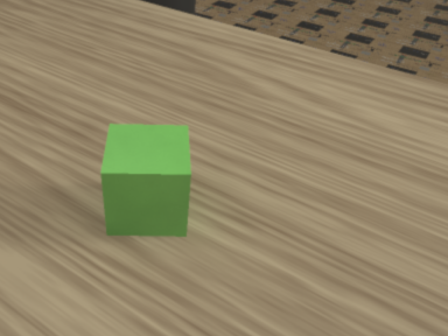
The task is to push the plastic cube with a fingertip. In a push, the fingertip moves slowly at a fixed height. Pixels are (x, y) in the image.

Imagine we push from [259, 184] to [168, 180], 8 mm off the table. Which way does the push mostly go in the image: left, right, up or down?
left

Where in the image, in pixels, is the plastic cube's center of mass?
[147, 179]

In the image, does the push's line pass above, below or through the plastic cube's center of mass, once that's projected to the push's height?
Above it

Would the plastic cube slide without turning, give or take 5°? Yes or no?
No
